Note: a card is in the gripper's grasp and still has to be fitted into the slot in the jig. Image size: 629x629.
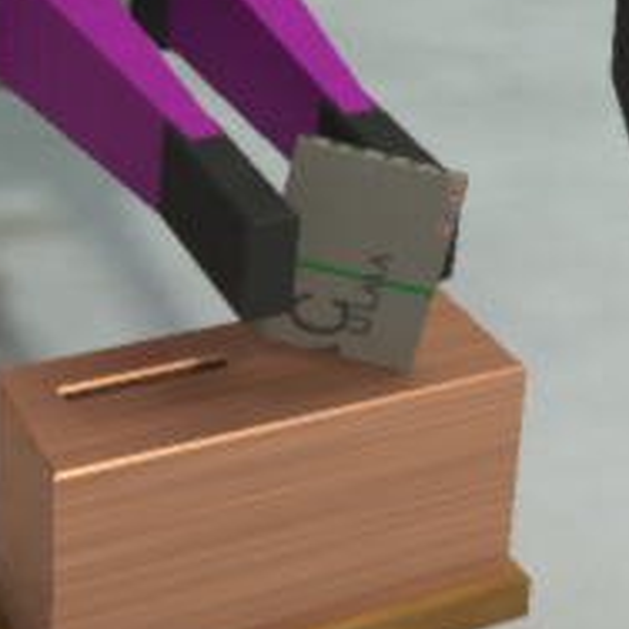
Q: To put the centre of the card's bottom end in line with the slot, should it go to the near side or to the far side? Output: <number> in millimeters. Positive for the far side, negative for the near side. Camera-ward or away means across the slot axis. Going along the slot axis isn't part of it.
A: -5
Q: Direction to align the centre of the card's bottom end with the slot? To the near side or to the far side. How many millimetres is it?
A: 5 mm to the near side
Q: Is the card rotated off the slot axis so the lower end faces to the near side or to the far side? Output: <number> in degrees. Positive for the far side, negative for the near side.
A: 3
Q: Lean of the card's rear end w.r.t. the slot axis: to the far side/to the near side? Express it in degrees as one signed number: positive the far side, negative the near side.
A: -3
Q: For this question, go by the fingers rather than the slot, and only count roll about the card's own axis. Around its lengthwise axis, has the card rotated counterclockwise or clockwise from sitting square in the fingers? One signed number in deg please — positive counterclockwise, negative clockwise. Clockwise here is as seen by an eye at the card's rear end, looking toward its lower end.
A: -29
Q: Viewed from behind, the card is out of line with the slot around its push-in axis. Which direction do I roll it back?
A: Counterclockwise
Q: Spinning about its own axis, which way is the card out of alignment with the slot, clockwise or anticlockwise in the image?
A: It's out clockwise.
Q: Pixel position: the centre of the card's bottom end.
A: (327, 349)
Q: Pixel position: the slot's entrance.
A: (147, 376)
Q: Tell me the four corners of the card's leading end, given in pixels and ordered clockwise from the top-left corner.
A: (246, 326), (409, 364), (409, 373), (245, 334)
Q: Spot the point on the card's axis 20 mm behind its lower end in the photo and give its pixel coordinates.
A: (362, 230)
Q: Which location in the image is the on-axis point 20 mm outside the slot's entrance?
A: (151, 249)
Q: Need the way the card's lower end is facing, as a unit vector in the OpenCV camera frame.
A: [-0.23, 0.91, 0.35]
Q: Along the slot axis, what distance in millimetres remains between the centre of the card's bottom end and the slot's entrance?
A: 2 mm
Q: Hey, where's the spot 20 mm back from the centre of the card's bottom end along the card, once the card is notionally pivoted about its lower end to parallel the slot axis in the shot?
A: (335, 223)
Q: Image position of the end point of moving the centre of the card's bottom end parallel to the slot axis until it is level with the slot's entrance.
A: (327, 364)
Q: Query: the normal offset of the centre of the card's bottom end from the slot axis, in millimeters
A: 26
